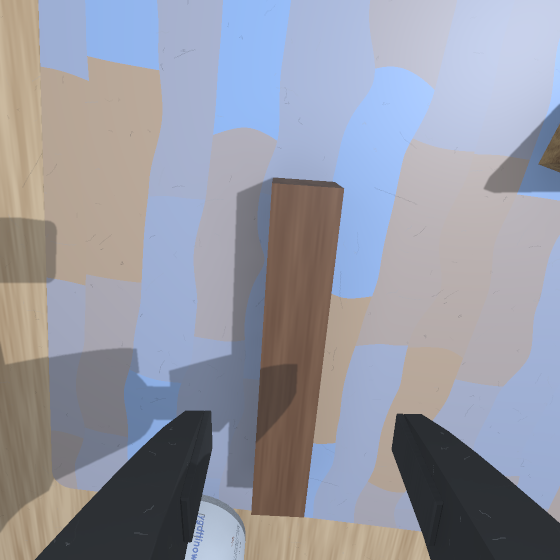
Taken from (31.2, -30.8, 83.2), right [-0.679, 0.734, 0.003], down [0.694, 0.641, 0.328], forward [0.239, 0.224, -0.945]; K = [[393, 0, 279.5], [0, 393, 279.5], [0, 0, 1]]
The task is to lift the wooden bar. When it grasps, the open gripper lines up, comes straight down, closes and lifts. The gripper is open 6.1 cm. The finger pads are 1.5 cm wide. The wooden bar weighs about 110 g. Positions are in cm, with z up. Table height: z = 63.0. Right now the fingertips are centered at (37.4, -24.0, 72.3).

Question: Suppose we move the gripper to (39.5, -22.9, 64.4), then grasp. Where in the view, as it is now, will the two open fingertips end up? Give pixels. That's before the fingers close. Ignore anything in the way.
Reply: (225, 363) and (337, 365)

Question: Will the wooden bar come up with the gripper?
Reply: Yes.

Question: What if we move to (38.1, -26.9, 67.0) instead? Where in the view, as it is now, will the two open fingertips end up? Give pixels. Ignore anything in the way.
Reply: (169, 321) and (304, 323)

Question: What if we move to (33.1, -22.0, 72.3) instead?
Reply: (344, 380) and (534, 383)

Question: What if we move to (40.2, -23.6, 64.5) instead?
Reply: (207, 364) and (320, 366)
